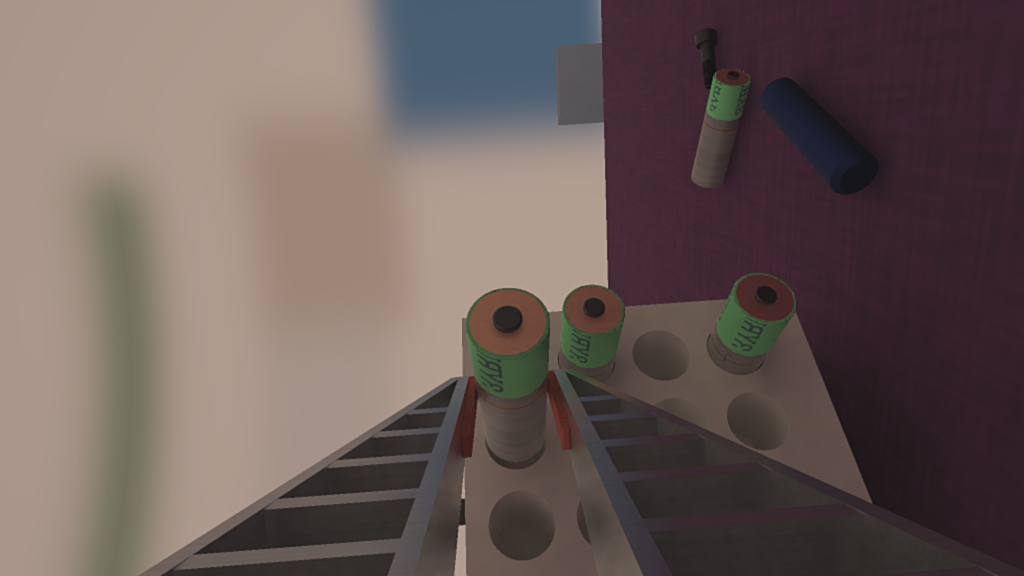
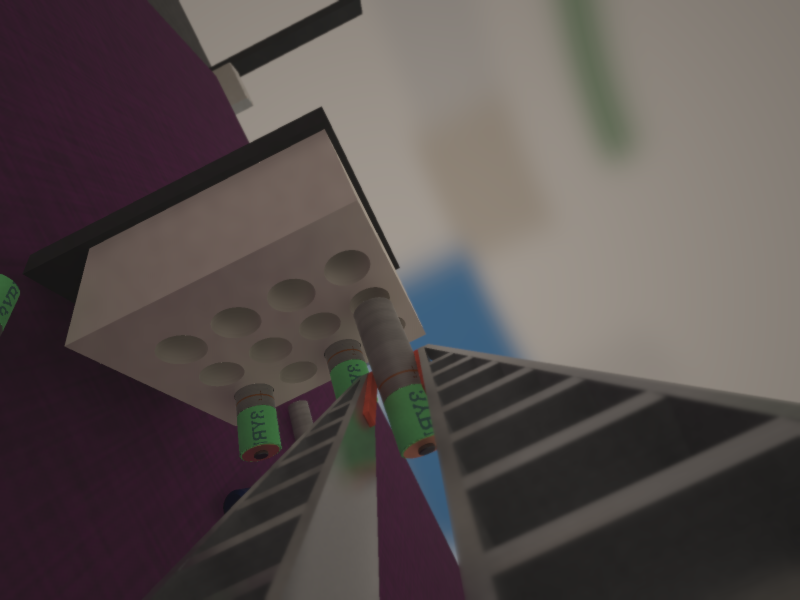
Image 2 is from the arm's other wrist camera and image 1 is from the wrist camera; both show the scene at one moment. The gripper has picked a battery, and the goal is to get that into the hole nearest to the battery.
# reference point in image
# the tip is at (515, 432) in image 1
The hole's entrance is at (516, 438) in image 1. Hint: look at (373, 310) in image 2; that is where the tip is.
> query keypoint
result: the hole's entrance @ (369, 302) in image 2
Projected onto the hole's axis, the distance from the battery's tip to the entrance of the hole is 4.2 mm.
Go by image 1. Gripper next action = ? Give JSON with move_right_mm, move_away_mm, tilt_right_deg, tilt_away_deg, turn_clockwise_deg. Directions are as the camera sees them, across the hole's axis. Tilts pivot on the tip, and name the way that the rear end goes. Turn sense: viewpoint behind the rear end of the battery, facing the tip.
{"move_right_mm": 0.0, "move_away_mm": 0.0, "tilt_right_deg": 0, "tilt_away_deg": 0, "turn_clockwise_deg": 0}

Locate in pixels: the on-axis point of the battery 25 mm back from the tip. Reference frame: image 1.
(512, 386)

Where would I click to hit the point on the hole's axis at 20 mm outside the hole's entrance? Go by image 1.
(513, 404)

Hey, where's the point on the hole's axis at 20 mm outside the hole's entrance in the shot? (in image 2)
(387, 346)

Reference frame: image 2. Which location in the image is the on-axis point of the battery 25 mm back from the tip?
(396, 370)

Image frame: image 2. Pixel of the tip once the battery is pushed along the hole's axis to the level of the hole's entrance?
(369, 302)

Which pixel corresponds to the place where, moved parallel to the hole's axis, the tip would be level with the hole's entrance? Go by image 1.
(515, 438)
